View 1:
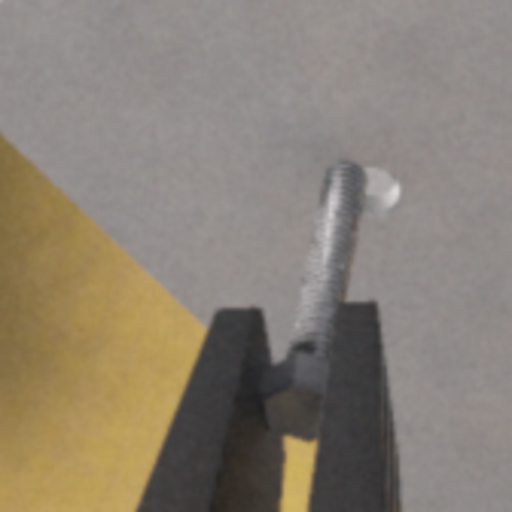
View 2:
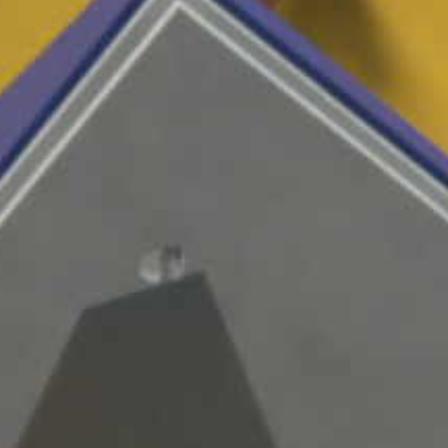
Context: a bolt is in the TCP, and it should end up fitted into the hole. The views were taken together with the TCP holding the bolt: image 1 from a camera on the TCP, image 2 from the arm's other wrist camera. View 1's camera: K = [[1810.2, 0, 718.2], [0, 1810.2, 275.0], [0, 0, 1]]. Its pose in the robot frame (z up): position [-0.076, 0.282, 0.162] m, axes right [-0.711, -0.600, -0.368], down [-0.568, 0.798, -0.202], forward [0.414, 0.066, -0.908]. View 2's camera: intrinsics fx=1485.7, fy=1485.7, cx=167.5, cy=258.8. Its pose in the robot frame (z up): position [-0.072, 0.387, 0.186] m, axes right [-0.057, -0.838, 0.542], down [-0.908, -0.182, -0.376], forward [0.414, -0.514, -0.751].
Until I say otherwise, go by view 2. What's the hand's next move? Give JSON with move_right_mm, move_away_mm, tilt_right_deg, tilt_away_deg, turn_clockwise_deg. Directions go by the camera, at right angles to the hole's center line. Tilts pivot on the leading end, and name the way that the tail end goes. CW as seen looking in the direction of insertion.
{"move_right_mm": -2.3, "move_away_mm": 1.9, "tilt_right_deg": 3, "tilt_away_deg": 2, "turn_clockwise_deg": 0}
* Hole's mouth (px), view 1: (370, 192)
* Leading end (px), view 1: (346, 175)
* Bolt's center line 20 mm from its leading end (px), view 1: (309, 369)
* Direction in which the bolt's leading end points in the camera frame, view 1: [-0.05, -0.63, 0.77]
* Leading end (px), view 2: (174, 256)
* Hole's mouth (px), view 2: (155, 267)
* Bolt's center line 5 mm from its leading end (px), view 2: (173, 272)
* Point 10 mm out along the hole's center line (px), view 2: (157, 304)
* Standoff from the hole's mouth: 1.8 mm
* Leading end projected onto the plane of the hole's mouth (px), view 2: (173, 250)
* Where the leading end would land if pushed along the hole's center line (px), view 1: (348, 161)
